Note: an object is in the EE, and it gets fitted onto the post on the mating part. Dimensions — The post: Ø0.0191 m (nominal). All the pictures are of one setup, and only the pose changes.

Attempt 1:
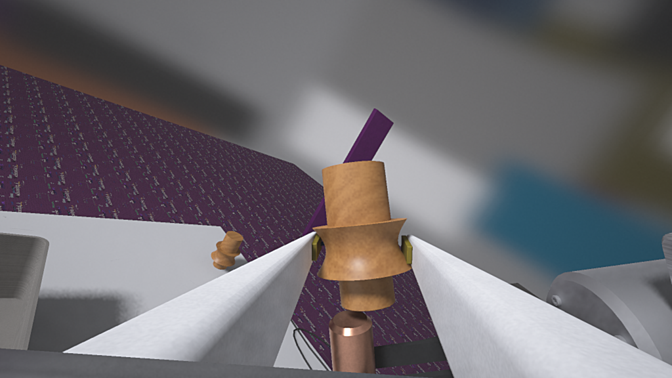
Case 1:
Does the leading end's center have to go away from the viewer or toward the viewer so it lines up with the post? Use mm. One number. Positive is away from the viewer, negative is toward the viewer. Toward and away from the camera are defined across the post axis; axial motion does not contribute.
-3.7
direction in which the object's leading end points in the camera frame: [0.11, 0.99, -0.09]

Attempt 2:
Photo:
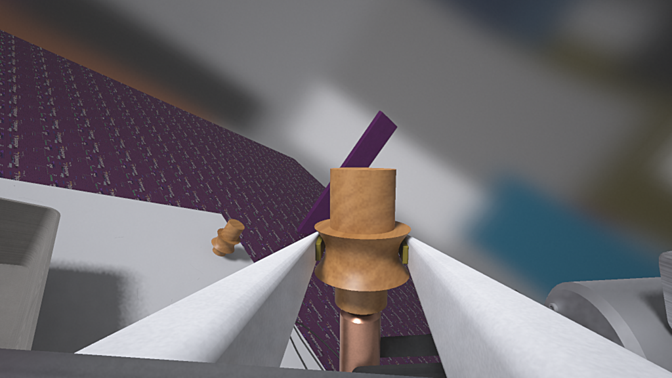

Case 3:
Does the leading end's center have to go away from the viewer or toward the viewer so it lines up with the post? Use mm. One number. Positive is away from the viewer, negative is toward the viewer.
+0.2
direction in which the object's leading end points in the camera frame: [-0.01, 0.99, 0.10]

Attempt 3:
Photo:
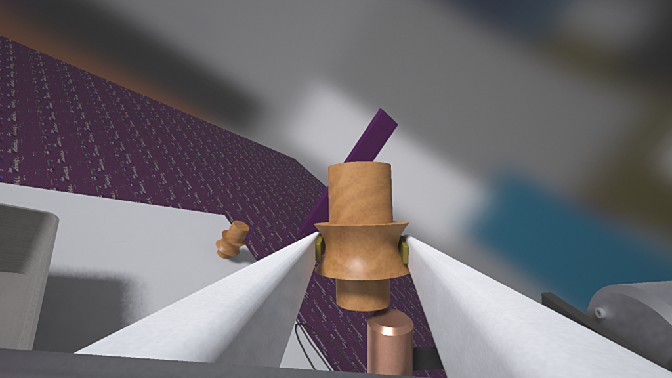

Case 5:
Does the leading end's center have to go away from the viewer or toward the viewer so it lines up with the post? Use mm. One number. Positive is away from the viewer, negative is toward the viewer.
-7.3
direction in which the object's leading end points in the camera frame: [0.02, 1.00, -0.07]

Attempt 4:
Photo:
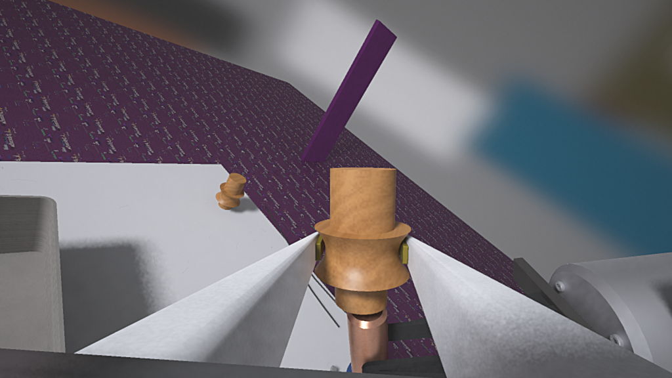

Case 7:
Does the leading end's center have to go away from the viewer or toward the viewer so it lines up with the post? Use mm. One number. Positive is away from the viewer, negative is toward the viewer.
-0.1
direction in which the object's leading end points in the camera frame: [-0.01, 0.99, 0.10]

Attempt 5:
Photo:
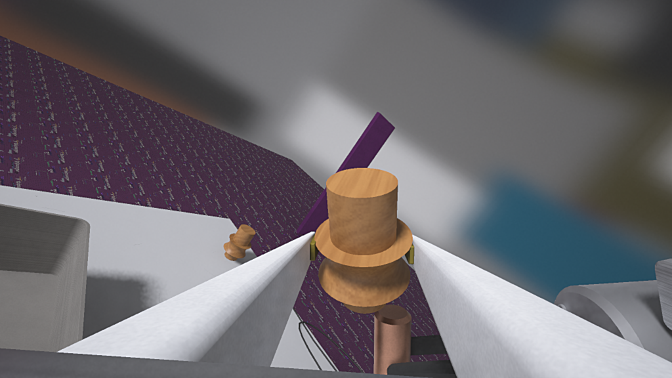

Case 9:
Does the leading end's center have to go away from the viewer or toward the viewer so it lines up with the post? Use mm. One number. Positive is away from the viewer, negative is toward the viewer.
+9.7
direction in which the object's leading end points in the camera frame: [0.06, 0.90, 0.43]

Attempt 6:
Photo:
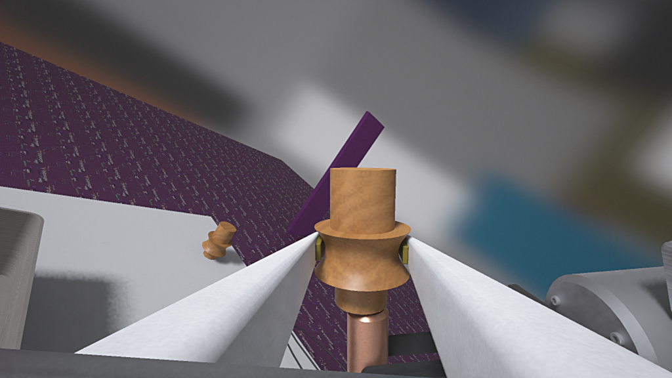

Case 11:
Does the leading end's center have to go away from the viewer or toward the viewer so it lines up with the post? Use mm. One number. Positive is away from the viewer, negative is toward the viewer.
-1.3
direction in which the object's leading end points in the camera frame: [-0.01, 0.99, 0.10]

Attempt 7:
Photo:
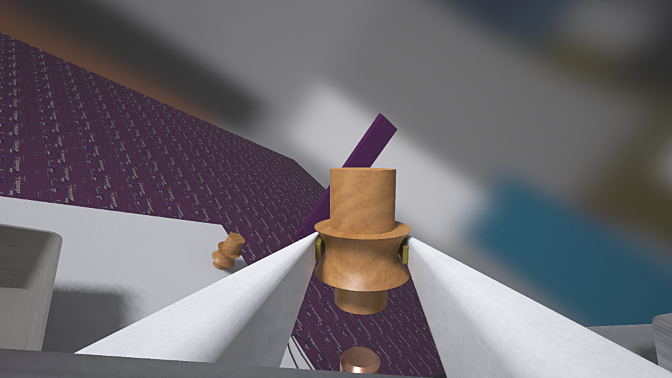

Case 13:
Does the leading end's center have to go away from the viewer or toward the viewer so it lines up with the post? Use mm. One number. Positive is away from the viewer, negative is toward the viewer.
0.0
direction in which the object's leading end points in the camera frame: [-0.01, 0.99, 0.10]

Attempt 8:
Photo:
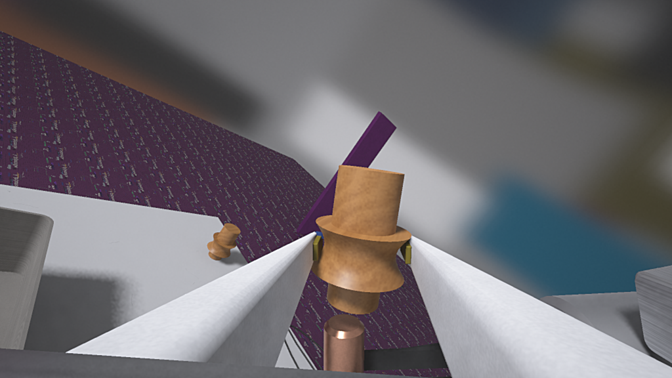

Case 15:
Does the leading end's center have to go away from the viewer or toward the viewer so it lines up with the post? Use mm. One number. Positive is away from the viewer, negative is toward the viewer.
0.0
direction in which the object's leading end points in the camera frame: [-0.13, 0.99, 0.11]
